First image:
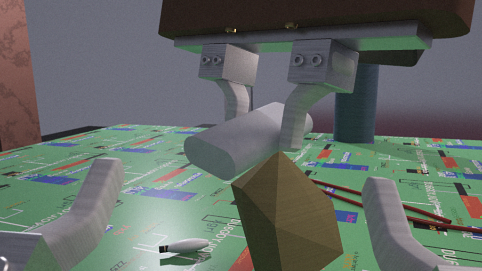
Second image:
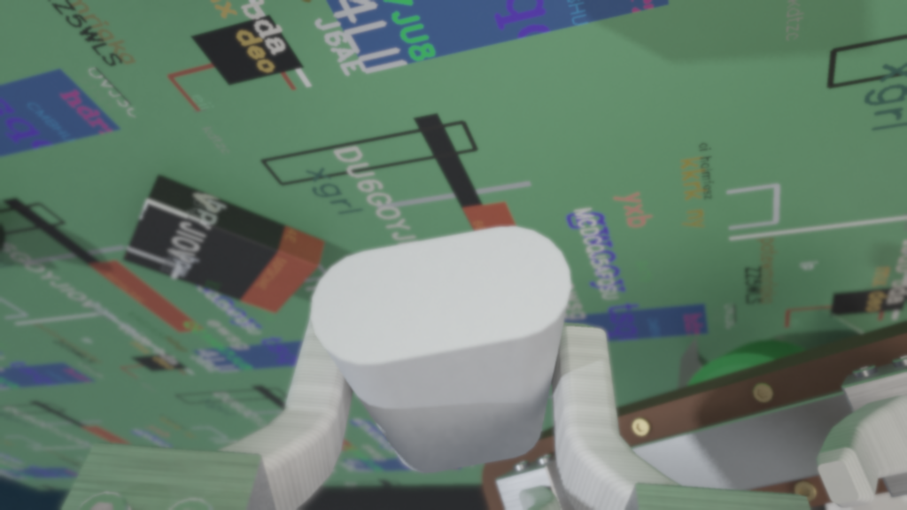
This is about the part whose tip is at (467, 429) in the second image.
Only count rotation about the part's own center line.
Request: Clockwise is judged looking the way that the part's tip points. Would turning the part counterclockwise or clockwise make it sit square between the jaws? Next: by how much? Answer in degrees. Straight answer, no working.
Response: Clockwise, 14 deg
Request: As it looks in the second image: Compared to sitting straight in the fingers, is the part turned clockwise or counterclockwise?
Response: Counterclockwise
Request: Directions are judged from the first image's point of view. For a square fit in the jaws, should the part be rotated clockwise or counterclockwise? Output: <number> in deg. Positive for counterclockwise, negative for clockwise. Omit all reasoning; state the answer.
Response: 14
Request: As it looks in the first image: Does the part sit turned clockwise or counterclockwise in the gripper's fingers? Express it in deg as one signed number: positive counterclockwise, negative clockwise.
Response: -14
